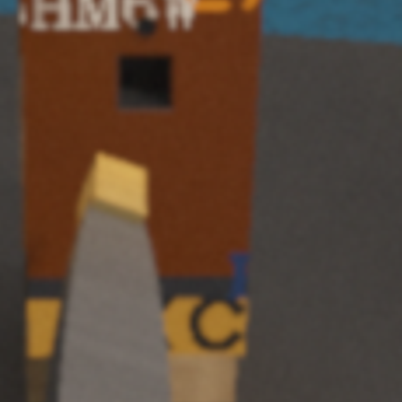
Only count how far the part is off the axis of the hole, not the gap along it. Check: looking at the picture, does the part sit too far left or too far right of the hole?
Too far left
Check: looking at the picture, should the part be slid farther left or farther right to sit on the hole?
Farther right
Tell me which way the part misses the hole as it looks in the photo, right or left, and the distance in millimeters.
Left, 4 millimeters
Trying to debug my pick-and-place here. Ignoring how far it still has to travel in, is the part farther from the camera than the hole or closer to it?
Farther
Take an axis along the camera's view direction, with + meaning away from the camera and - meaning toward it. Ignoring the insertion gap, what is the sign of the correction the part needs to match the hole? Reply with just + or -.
-
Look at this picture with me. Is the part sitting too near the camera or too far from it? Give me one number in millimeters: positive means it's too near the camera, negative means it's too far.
-5 mm
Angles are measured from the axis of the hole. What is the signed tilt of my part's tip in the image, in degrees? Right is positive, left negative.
2°
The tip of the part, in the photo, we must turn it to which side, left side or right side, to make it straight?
left
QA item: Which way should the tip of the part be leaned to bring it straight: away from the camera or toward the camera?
The tip should be leaned 5° away from the camera.
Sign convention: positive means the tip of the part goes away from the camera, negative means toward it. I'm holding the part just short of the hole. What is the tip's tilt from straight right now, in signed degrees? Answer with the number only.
-5
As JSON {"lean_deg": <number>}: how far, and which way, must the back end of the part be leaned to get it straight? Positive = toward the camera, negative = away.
{"lean_deg": 5}
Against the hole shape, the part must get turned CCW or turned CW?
CCW
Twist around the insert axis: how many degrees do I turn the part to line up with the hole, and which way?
21°, counterclockwise
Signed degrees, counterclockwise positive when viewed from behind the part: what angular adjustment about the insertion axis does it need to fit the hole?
+21
